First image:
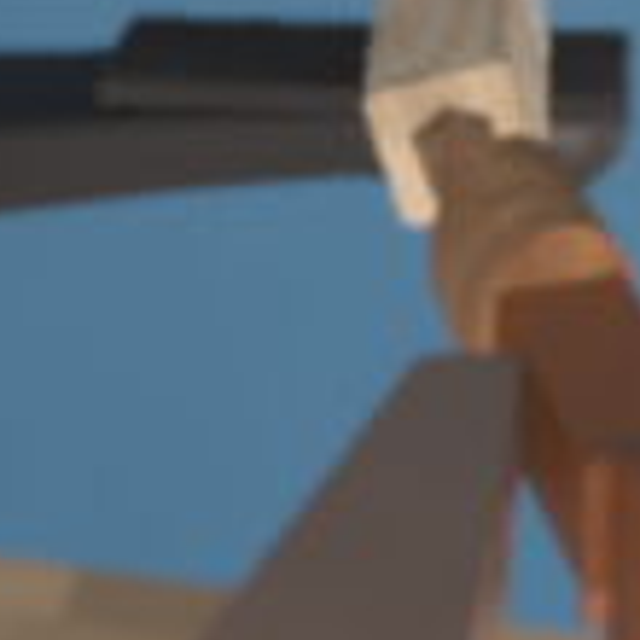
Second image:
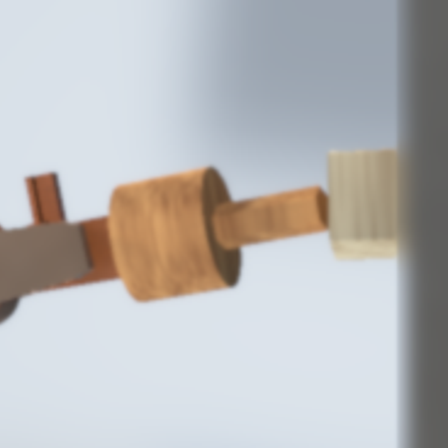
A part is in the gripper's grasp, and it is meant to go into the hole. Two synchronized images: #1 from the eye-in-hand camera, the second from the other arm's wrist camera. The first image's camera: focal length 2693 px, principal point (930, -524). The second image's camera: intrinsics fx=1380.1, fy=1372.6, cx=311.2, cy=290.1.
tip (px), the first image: (458, 152)
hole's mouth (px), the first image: (456, 144)
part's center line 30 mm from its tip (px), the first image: (604, 427)
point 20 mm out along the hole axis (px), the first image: (441, 371)
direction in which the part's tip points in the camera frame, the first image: [-0.39, -0.21, 0.90]
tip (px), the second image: (324, 208)
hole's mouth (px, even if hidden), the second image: (331, 207)
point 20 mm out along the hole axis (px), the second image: (134, 216)
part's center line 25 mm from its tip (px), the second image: (106, 248)
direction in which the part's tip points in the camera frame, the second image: [0.92, -0.15, -0.35]
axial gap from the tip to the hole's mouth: 0.0008 m
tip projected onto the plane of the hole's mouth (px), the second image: (331, 207)
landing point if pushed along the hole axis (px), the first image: (459, 144)
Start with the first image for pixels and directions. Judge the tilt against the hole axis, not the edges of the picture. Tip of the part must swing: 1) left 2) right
2
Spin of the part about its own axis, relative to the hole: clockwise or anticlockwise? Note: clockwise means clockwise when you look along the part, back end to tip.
clockwise
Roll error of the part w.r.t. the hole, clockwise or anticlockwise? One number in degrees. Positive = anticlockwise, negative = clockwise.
-17
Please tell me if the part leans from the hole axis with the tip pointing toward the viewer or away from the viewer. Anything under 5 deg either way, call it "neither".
away
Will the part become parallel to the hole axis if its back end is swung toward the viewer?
no
